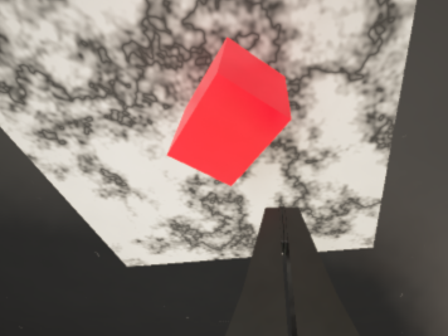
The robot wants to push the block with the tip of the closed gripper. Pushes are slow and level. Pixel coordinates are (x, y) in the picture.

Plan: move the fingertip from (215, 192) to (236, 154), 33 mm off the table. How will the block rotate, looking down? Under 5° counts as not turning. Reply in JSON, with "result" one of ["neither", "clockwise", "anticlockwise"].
{"result": "anticlockwise"}
